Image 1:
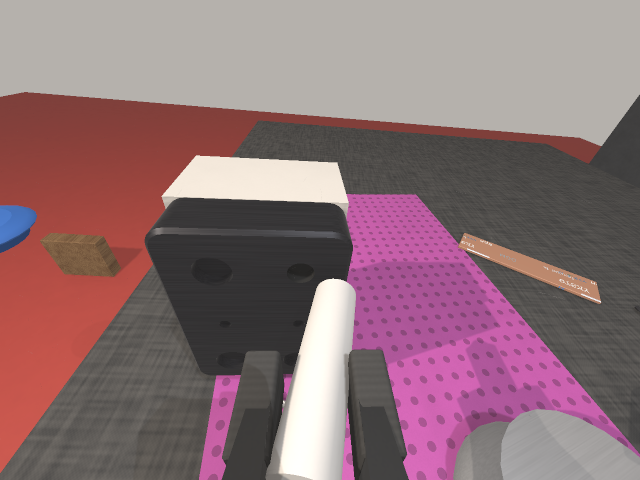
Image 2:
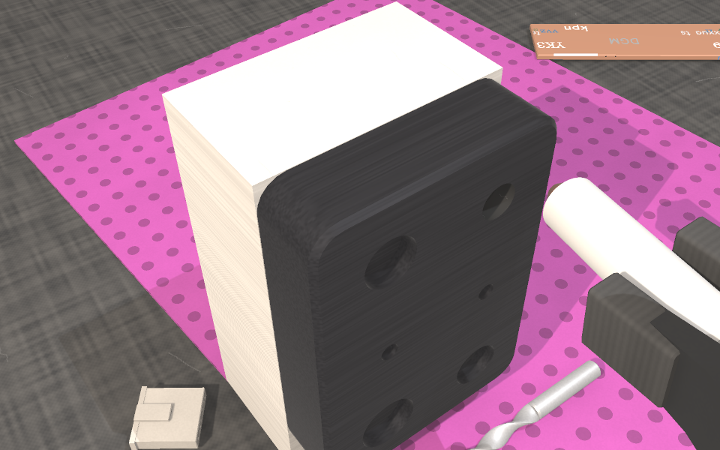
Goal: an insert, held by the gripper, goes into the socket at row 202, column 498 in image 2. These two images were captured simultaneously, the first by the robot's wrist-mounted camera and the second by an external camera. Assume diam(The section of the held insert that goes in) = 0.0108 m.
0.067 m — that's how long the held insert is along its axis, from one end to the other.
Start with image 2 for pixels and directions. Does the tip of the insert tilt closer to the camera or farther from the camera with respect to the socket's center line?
Farther
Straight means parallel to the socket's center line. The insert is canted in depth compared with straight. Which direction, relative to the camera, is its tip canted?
Away from the camera
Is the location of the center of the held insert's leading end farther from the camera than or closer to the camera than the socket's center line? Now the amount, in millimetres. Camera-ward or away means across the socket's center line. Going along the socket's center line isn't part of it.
Farther, 10.4 mm
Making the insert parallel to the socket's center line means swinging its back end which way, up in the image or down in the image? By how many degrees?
Up, 6°
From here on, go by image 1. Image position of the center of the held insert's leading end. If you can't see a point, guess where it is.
(337, 284)
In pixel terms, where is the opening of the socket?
(300, 273)
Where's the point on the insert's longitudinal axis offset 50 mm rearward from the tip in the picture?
(315, 407)
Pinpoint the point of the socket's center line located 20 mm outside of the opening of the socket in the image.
(300, 311)
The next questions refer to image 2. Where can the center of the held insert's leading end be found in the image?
(555, 191)
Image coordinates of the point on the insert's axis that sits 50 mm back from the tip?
(678, 304)
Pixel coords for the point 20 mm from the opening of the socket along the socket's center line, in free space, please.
(552, 243)
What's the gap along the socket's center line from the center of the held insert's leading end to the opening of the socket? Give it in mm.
6.3 mm
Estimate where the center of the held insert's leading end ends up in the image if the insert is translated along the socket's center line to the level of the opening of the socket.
(539, 179)
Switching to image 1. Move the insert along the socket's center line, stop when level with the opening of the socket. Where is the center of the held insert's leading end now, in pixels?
(335, 273)
